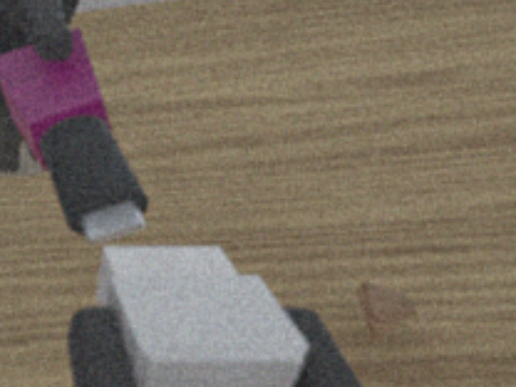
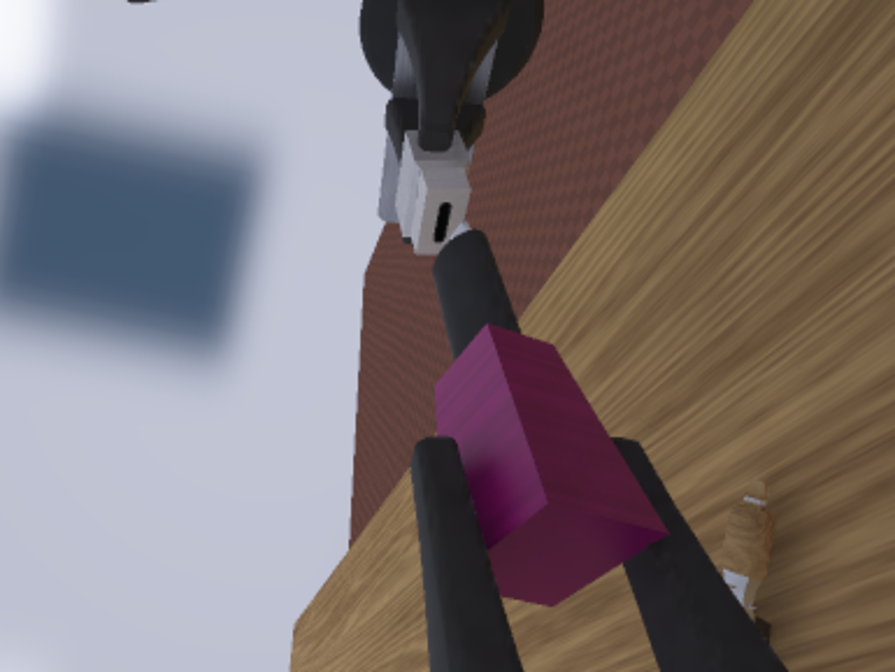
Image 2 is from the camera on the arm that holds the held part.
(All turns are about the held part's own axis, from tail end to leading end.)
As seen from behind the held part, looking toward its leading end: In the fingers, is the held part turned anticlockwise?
no
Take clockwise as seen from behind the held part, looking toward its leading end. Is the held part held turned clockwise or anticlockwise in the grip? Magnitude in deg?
clockwise, 20°
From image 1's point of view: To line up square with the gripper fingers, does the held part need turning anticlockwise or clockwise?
clockwise
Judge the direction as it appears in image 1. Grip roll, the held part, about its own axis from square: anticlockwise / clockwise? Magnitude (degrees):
anticlockwise, 20°
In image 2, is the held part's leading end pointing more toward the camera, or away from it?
away
